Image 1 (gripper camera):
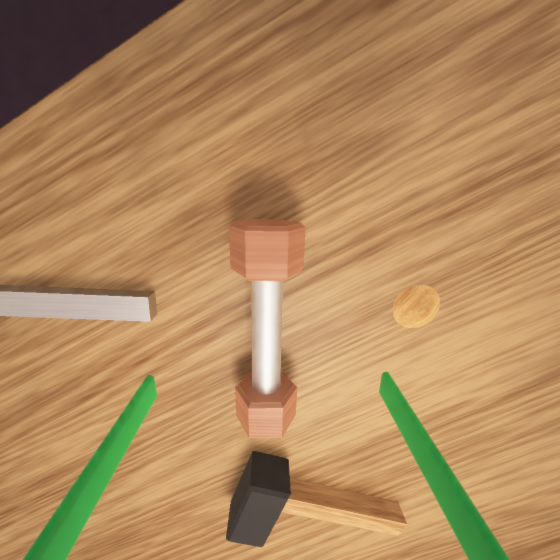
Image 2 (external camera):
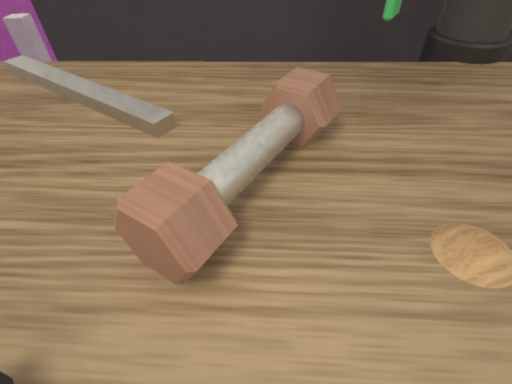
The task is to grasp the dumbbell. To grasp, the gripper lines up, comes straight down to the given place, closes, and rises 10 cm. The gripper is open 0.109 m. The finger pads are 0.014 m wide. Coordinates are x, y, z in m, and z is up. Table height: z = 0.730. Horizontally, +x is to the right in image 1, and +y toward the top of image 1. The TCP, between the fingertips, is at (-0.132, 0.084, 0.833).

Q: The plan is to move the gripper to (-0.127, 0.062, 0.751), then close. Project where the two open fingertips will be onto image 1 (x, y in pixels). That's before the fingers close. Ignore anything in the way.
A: (208, 336) and (343, 335)

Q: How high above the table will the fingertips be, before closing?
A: 0.021 m

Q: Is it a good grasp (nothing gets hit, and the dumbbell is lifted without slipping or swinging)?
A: Yes
